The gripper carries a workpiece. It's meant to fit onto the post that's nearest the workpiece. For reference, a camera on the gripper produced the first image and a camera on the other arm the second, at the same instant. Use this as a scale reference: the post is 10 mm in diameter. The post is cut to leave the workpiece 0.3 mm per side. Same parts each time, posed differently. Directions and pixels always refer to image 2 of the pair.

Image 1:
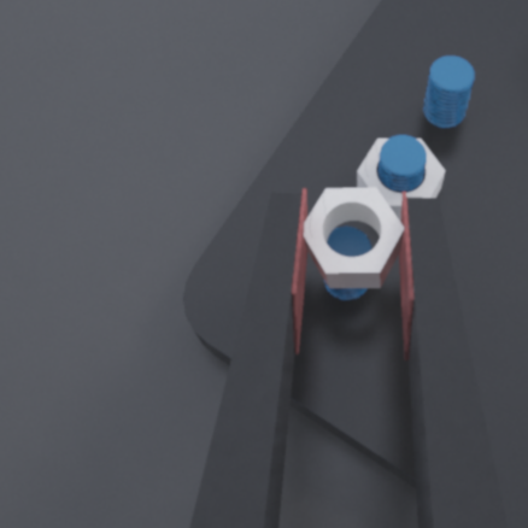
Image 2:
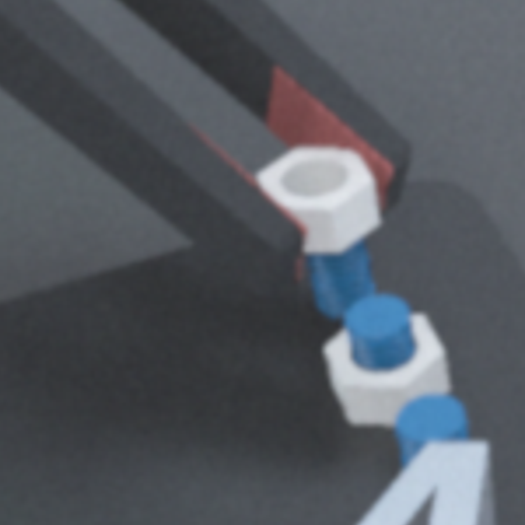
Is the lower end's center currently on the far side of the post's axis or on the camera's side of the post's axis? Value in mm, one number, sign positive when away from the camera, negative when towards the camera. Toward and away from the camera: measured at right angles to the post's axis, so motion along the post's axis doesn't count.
-0.8

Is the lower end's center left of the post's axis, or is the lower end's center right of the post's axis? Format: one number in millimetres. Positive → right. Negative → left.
-1.2

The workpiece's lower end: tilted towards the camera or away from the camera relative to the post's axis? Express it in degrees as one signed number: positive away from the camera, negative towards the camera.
-2

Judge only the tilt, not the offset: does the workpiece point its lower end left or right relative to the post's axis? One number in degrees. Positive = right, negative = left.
-2

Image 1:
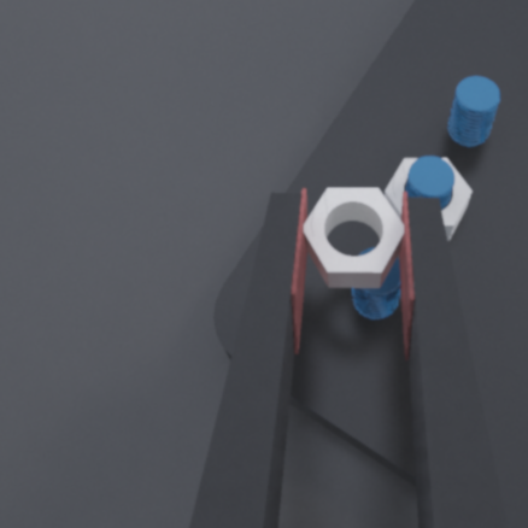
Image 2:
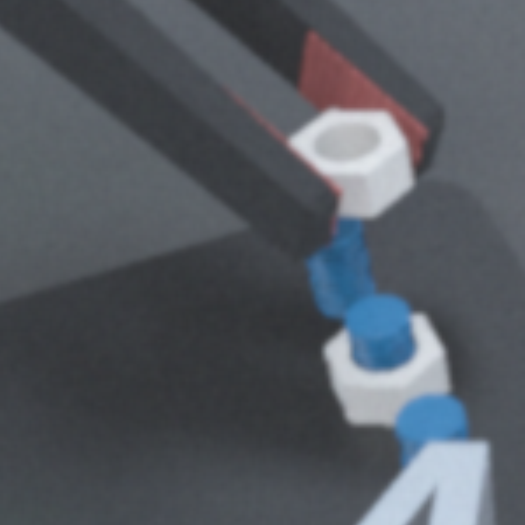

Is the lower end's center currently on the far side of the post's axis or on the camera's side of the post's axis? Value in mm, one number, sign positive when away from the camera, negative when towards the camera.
1.2

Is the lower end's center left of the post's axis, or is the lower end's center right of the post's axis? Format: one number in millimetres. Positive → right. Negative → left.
5.1

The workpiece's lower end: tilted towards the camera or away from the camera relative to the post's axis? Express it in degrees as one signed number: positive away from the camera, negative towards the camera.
0

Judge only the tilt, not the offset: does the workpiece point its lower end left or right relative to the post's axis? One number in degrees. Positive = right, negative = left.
0
